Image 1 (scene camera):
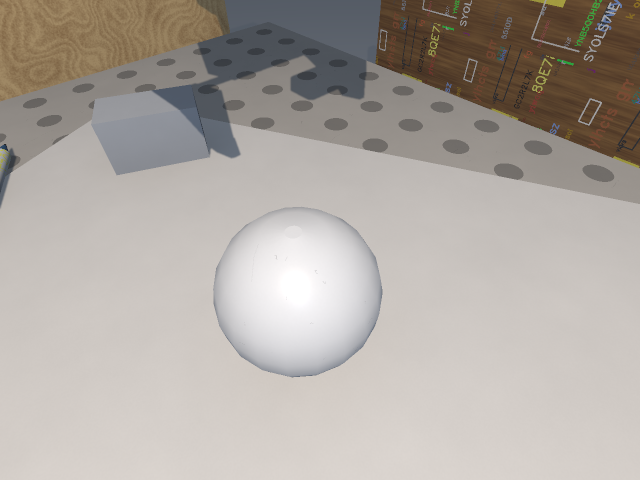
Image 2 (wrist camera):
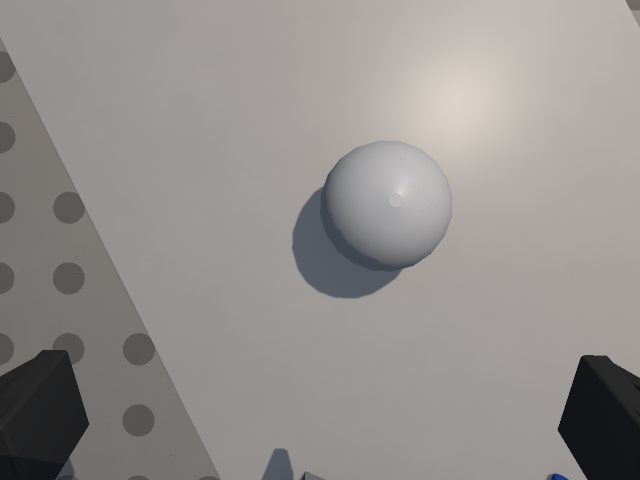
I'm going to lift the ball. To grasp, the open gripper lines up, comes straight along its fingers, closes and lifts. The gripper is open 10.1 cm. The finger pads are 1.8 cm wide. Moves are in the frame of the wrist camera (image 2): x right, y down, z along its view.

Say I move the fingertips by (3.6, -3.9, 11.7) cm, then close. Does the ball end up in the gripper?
No.
